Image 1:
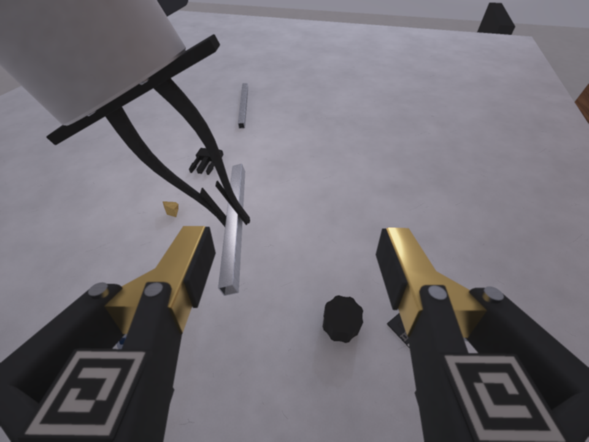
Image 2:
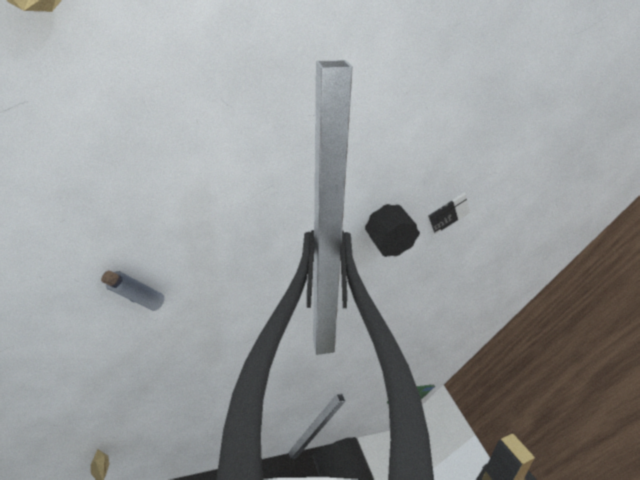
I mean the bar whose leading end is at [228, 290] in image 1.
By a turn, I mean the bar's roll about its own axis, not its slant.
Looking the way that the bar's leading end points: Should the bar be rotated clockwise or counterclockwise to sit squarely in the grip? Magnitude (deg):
Clockwise, 11.1°
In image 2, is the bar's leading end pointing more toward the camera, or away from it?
Away
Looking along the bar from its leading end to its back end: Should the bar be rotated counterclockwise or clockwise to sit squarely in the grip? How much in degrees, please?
Counterclockwise, 11.1°
